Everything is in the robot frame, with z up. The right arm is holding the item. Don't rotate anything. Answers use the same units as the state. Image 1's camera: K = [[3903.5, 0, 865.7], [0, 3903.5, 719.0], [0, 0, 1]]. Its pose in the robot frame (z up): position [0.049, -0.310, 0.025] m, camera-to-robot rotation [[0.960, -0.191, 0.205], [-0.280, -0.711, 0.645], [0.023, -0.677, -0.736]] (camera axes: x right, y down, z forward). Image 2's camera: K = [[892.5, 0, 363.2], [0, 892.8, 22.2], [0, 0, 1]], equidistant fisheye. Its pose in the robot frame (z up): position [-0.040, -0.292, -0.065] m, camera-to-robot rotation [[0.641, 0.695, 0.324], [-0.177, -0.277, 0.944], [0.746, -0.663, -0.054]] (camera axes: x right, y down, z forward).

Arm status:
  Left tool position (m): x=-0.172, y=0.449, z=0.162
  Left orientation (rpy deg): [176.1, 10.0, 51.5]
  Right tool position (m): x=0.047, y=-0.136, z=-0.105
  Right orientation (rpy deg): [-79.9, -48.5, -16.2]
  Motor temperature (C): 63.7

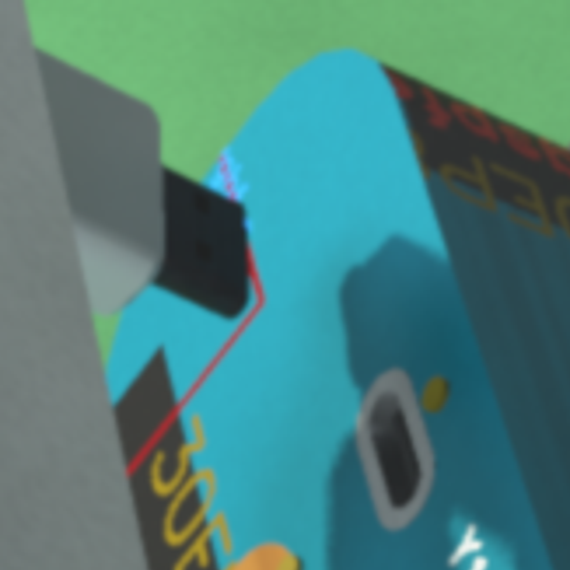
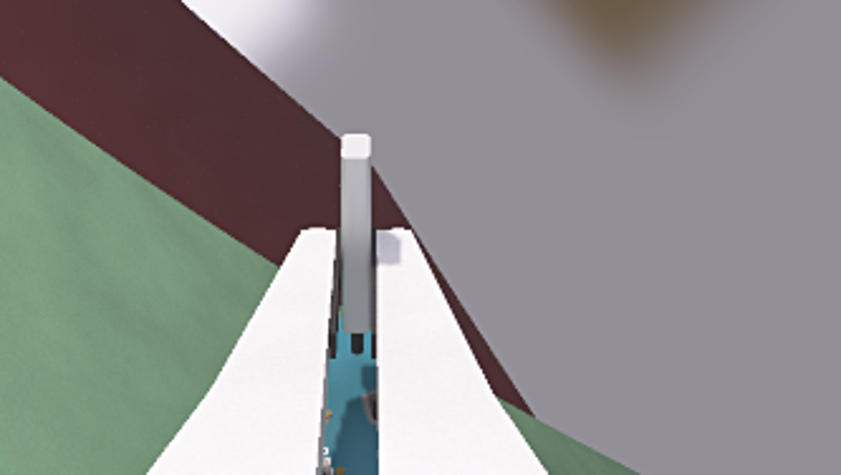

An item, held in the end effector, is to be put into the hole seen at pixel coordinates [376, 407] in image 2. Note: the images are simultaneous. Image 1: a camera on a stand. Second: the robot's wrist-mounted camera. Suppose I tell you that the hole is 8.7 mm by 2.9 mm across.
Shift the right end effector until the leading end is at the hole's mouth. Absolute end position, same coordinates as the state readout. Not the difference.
x=0.053, y=-0.150, z=-0.108
